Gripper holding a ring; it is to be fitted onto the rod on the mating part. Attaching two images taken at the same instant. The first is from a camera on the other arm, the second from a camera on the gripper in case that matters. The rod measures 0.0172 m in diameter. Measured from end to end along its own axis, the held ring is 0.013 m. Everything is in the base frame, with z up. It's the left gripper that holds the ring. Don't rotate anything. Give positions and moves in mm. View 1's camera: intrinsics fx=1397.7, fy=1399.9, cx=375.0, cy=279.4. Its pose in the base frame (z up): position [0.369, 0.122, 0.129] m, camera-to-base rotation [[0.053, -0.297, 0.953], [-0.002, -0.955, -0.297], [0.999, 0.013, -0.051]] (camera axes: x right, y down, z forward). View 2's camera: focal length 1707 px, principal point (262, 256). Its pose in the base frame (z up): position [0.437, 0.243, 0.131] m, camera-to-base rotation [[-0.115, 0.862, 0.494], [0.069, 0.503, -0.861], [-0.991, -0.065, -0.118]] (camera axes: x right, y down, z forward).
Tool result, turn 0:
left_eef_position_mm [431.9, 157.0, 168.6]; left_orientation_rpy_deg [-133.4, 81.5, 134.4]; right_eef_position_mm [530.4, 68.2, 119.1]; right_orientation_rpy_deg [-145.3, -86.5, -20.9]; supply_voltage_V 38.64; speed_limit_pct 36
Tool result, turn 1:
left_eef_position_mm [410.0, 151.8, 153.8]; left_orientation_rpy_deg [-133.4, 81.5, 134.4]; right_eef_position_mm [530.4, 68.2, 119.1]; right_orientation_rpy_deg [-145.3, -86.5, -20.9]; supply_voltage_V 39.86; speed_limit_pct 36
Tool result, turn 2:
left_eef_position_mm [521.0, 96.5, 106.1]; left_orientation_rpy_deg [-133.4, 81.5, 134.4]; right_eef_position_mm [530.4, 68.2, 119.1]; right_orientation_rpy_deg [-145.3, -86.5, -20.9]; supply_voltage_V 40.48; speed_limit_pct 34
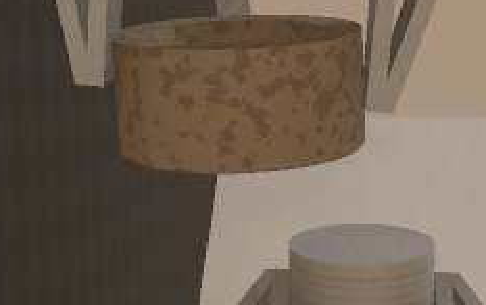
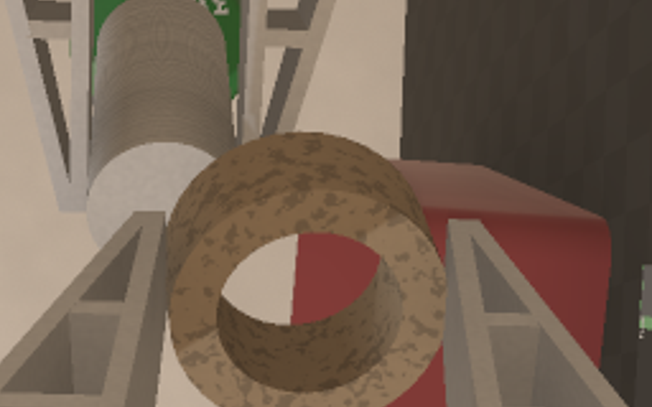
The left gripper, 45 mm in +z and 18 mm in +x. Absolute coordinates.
[539.0, 96.5, 151.1]
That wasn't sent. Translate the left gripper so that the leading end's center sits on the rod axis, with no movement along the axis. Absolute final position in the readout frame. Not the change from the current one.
[524.1, 96.4, 119.3]
